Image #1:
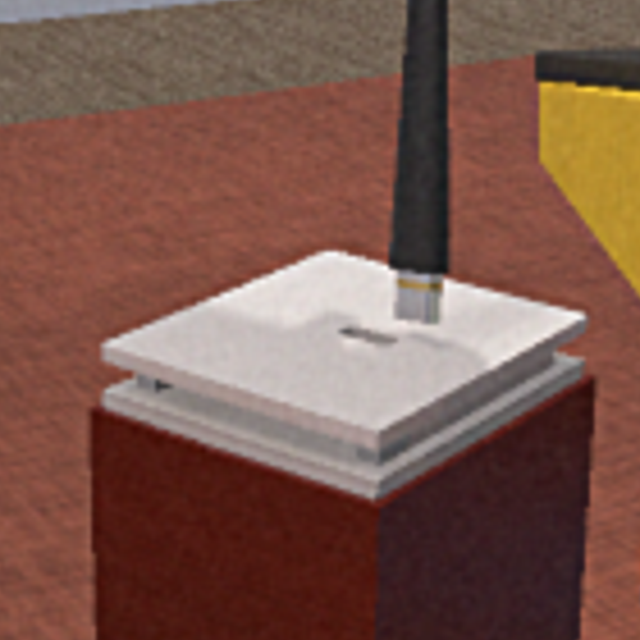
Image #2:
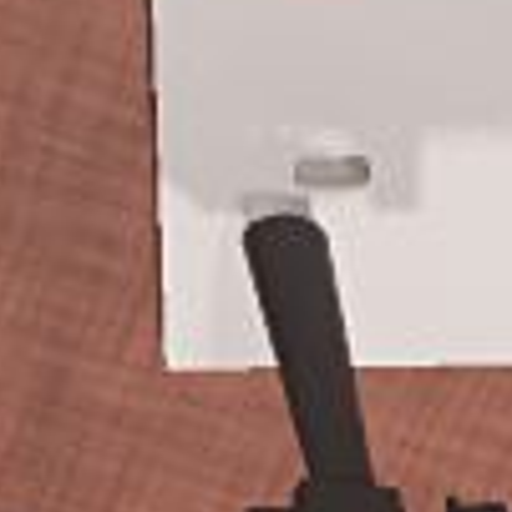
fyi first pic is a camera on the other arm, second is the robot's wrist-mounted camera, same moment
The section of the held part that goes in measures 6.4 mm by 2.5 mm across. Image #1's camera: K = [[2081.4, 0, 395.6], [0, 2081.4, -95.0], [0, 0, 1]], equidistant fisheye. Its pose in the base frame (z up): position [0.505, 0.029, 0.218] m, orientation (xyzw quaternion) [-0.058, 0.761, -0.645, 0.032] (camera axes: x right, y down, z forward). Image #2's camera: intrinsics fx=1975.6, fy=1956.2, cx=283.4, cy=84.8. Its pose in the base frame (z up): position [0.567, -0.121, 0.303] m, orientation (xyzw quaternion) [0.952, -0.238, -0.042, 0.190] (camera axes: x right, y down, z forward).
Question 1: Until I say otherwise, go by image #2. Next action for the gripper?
Swing the held part's rear end 7 deg to the left and 12 deg nearer to the camera, pivoting on its tip. Roll it 17 deg anticlockwise, as seen from its rear end. Shift the held part 5.5 mm to the right and 1.8 mm nearer to the camera. Then guide it straight in.
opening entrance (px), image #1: [368, 336]
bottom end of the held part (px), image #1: [417, 320]
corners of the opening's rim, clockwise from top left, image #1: [335, 332], [351, 325], [402, 339], [385, 347]
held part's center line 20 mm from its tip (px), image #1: [422, 148]
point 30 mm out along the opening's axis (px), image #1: [374, 87]
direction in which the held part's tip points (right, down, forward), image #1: [-0.03, 1.00, -0.08]
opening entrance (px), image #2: [332, 172]
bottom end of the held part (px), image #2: [276, 202]
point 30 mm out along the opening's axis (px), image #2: [343, 324]
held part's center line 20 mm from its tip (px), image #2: [308, 339]
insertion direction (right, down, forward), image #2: [-0.01, -0.38, 0.92]
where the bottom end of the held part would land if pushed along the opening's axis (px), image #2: [276, 191]
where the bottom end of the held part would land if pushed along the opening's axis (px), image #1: [416, 341]
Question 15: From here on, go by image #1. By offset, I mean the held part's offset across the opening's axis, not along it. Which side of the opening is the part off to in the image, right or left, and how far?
Right, 5.6 mm
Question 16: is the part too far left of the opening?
no
